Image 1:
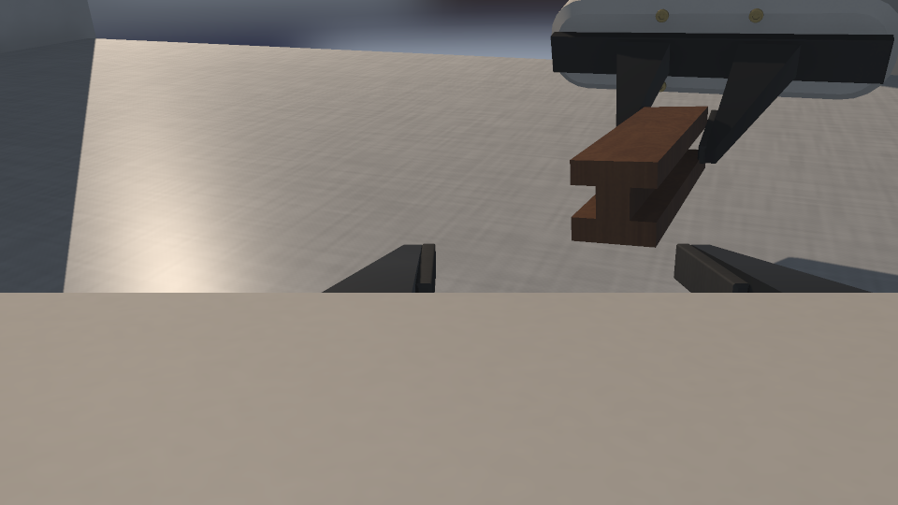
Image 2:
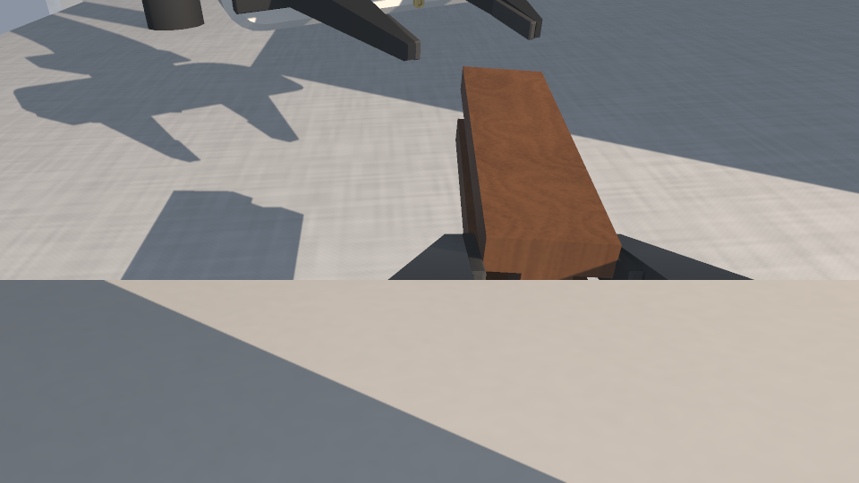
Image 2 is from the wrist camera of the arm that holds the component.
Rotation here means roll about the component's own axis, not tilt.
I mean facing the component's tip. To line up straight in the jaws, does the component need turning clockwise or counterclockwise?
Clockwise

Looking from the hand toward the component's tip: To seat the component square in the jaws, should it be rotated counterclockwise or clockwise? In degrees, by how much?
4.0 deg counterclockwise

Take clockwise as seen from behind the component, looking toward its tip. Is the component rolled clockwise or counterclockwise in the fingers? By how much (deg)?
4.0 deg clockwise

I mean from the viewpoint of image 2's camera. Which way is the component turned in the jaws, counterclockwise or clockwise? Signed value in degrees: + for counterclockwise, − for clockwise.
-4.0
